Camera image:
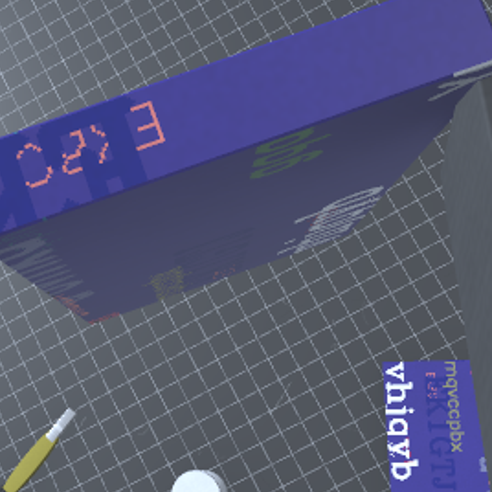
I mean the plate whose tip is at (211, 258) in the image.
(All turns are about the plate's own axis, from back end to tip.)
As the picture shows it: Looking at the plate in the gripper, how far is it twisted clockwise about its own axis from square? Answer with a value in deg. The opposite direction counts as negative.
-22
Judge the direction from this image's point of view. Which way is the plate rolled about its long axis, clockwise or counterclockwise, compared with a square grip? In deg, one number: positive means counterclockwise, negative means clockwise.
22
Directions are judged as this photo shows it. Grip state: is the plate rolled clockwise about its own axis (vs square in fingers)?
No
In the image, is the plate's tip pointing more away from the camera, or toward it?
Away
